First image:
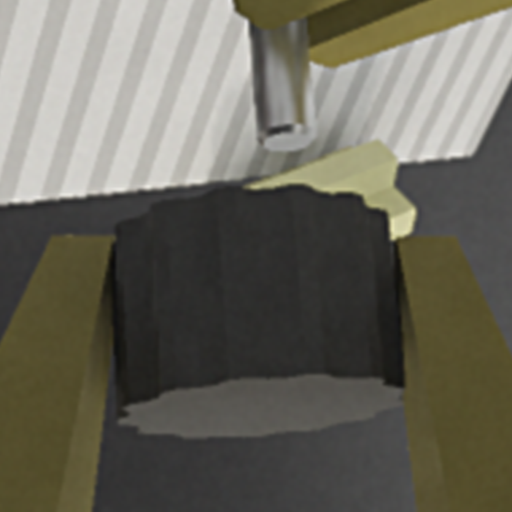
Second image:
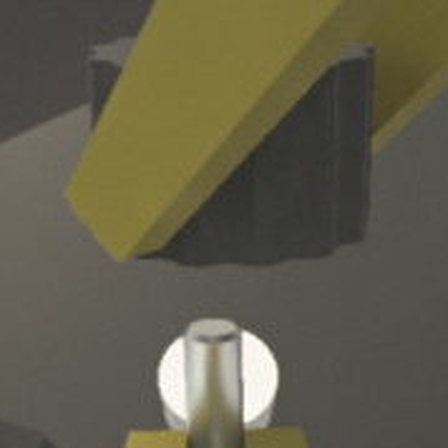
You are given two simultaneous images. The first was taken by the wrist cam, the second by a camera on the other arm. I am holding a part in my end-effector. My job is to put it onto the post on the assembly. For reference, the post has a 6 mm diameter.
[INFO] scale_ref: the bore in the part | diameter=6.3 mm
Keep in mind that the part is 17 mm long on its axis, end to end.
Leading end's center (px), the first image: (250, 234)
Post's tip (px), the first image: (287, 142)
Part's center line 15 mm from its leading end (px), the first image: (262, 386)
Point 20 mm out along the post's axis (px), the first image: (304, 338)
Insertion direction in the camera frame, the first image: [-0.08, -0.95, 0.30]
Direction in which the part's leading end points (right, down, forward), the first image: [-0.09, -0.95, 0.30]
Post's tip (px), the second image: (212, 327)
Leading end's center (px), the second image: (232, 226)
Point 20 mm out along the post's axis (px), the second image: (207, 125)
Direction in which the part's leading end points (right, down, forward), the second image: [0.01, 0.91, 0.41]
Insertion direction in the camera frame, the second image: [0.02, 0.92, 0.40]
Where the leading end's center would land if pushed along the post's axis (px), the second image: (234, 314)
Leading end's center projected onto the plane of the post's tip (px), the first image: (243, 145)
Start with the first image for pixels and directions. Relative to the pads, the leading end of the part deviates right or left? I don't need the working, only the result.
Left
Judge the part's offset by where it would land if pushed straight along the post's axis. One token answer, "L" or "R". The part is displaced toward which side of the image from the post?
L
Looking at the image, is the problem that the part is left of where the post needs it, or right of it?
It's left of it.
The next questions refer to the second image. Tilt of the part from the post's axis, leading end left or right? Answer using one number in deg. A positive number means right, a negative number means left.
0
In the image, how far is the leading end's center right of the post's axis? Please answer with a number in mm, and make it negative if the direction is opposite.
2
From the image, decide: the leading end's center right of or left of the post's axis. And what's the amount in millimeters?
Right, 2 mm
